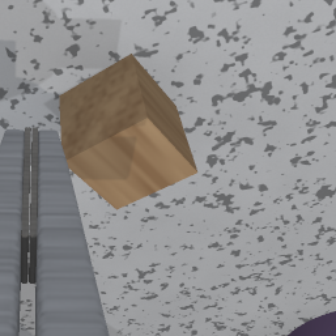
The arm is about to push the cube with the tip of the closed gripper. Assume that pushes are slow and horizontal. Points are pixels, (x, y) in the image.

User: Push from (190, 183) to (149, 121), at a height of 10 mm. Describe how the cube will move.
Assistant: It slides, and turns counterclockwise by about 30° (seen from above).
